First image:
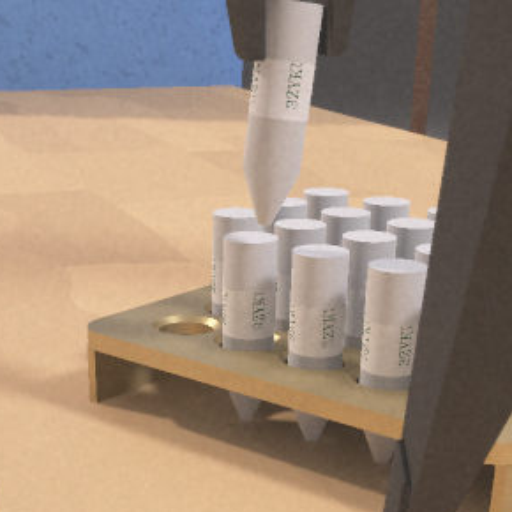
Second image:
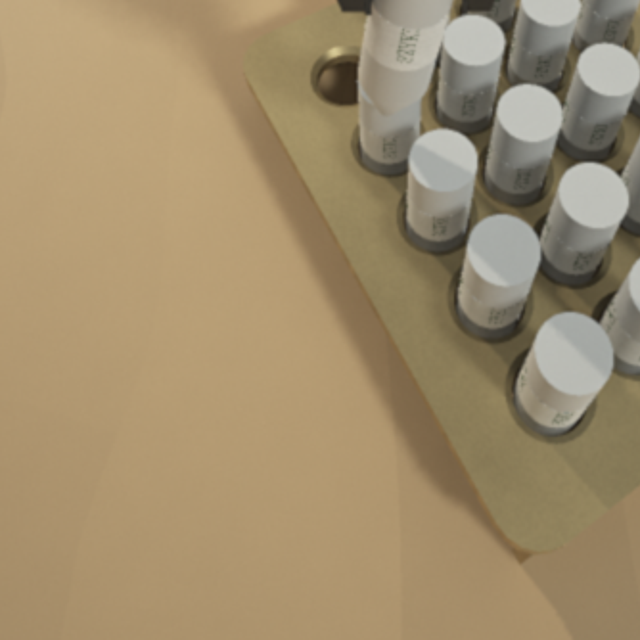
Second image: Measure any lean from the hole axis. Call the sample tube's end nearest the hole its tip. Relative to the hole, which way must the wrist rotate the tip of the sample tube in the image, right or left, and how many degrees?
Right, 7 degrees
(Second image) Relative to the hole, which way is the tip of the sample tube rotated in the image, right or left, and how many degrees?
Left, 7 degrees
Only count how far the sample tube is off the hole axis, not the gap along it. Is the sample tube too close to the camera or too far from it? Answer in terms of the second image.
Too close
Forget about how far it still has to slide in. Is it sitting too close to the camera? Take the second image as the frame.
Yes
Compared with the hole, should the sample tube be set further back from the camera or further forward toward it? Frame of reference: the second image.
Further back
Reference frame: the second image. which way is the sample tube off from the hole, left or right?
right
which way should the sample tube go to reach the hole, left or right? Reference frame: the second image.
left
